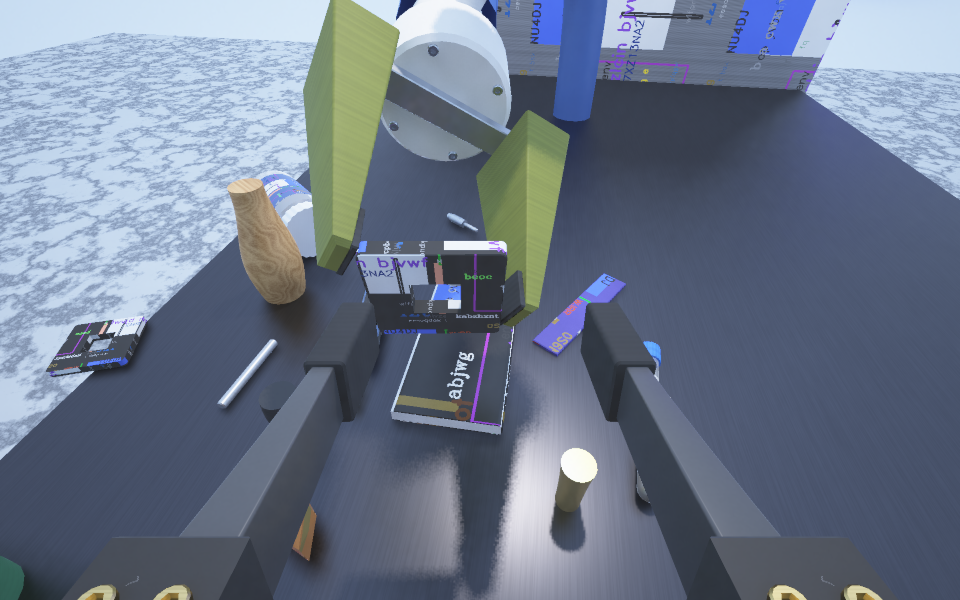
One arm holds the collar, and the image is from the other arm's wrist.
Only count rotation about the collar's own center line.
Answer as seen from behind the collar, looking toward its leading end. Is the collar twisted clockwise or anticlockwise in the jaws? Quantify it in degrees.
Clockwise, 31°
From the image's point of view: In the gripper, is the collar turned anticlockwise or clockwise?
Anticlockwise
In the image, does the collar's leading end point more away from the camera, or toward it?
Toward
